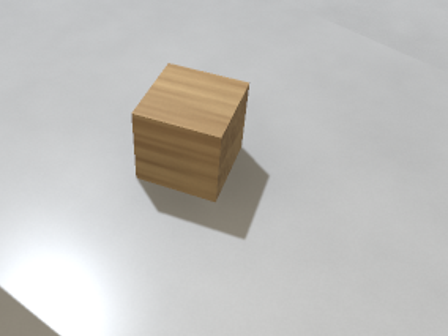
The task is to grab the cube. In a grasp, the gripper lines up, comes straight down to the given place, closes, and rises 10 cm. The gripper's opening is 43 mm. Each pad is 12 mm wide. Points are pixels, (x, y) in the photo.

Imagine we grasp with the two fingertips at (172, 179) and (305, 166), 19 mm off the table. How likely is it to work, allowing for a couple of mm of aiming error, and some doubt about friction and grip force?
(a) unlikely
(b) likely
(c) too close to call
a
